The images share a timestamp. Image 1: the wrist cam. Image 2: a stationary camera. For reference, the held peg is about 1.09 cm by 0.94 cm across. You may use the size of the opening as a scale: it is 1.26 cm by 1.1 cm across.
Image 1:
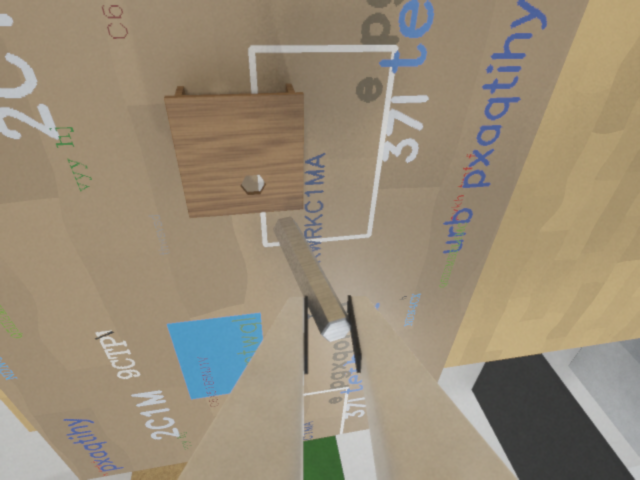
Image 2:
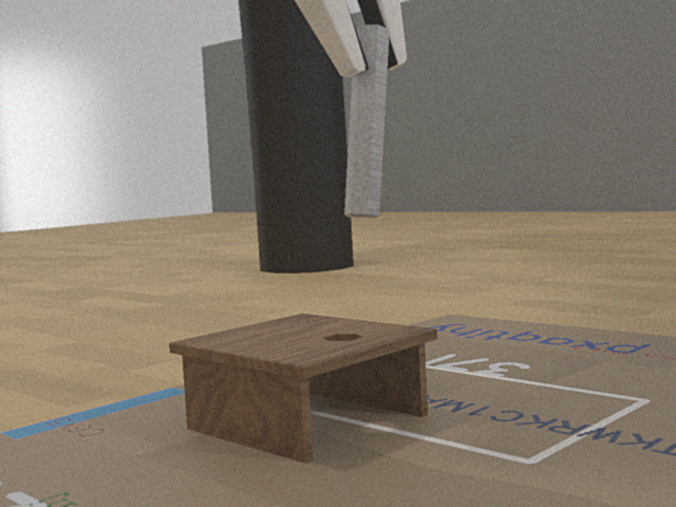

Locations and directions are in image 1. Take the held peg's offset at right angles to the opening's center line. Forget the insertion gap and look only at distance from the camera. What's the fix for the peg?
Move it toward the camera.
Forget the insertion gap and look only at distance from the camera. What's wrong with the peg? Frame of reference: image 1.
Too far from the camera.
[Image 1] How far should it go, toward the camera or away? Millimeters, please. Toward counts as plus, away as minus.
+0.7 mm
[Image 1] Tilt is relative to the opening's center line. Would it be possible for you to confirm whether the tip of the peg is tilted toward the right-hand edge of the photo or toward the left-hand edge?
It is tilted toward the left-hand edge.
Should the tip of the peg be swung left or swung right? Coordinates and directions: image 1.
It should be swung right.
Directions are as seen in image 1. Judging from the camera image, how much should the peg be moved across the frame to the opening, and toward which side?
11.4 mm toward the left
